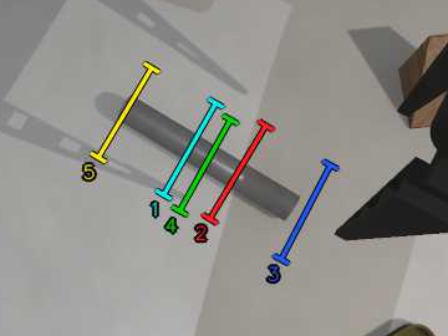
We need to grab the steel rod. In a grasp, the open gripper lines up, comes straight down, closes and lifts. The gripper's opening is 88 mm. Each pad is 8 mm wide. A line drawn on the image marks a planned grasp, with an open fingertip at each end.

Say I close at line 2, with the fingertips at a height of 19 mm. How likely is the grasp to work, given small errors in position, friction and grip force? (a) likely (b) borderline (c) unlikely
c
